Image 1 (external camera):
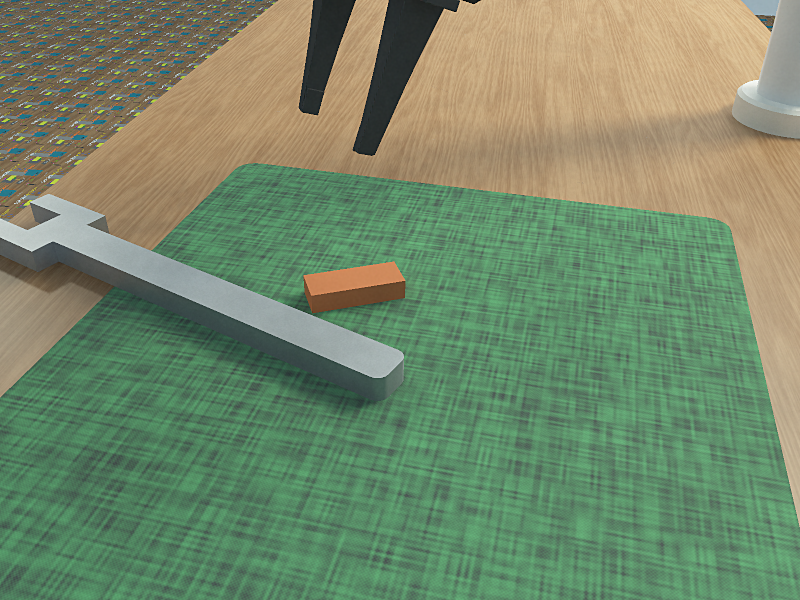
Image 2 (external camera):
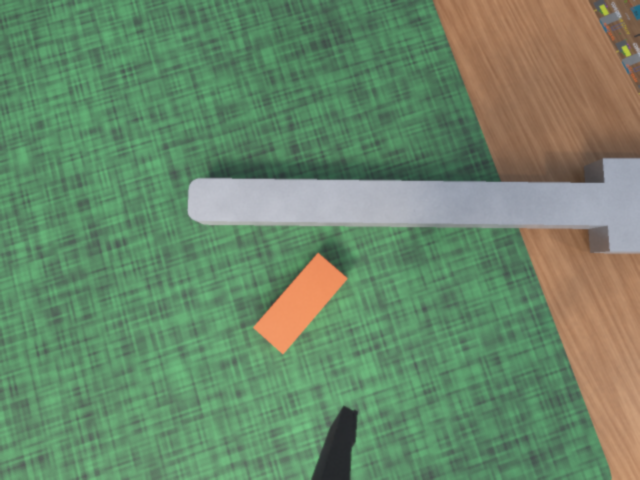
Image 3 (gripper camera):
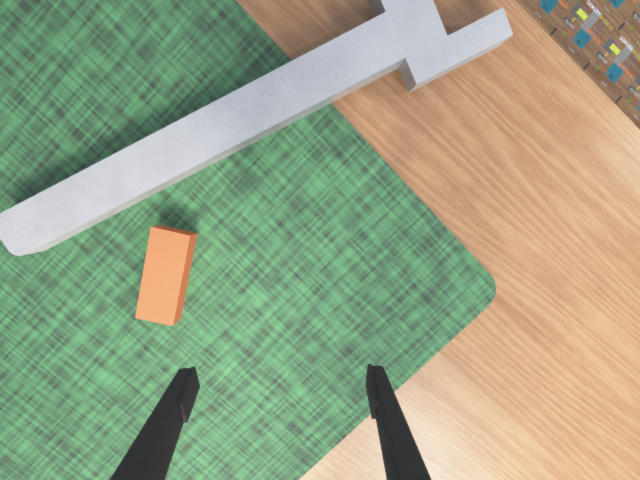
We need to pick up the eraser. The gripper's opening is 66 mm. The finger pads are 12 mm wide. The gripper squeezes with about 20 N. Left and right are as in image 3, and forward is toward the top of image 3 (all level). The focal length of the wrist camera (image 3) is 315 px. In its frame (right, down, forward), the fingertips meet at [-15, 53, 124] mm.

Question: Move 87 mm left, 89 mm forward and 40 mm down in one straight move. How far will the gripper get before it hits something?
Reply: All the way
